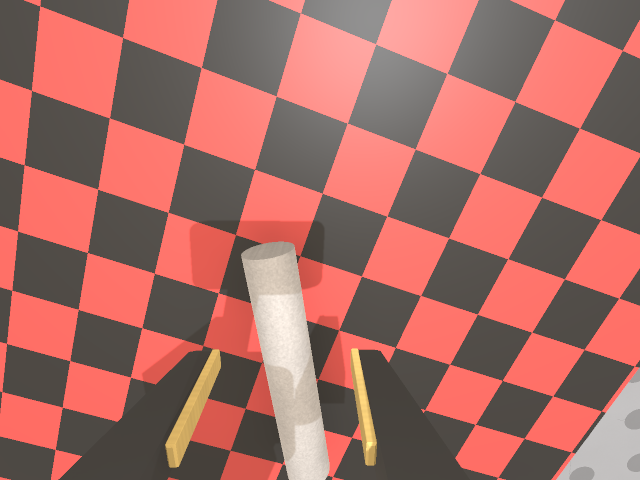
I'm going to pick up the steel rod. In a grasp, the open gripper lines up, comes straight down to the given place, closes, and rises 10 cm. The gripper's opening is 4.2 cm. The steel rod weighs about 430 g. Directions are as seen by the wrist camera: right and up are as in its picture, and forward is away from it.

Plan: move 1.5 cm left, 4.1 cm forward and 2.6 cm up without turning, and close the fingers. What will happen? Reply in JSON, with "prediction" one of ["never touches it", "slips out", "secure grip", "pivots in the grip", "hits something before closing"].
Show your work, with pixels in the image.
Open fingertips: (214, 267) and (308, 266)
Their height above the table: 1.1 cm
Way in: clear.
The fingers overlap it by 1.2 cm from their tips.
Width at the pads: 2.4 cm
Once gripped, the pads press on it about 10° from head-on.
Weight: about 430 g
Center of mass: (290, 371), 5.6 cm horizontally from the middle of where it's gripped
That's more twist than the pads can resist.
Answer: {"prediction": "pivots in the grip"}
